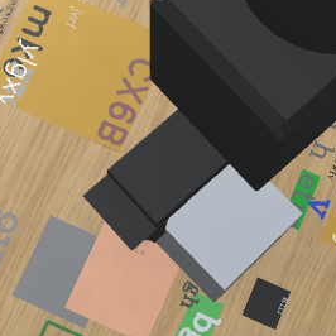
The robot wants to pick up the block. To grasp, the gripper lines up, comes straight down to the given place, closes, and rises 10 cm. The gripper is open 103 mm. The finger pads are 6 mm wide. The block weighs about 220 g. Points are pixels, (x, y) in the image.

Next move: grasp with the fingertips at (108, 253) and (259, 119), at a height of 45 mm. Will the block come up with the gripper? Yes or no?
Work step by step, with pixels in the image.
Way in: clear.
The fingers overlap it by 27 mm from their tips.
Width at the pads: 51 mm
Once gripped, the pads press on it head-on.
Weight: about 220 g
Center of mass: (210, 215), 20 mm horizontally from the middle of where it's gripped
The pads can hold that.
Answer: Yes
